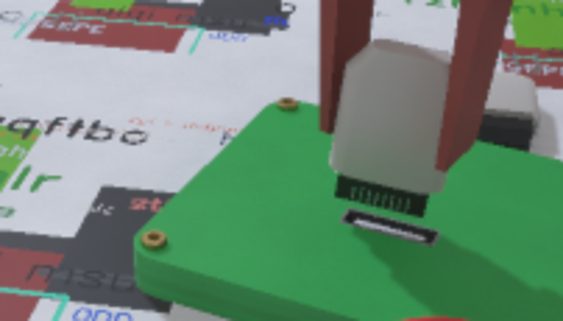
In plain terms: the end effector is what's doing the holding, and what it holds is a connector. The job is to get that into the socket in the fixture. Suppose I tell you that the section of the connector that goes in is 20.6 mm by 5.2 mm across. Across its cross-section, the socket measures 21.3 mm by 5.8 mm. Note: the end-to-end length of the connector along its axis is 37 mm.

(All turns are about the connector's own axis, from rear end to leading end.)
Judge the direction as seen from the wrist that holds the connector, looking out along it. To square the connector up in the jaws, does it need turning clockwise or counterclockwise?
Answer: clockwise
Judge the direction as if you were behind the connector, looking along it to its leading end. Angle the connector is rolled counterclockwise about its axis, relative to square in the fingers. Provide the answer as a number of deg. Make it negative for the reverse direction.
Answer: 18
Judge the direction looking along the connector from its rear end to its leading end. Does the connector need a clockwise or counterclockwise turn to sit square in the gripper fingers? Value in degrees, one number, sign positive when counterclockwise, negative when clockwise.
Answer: -18
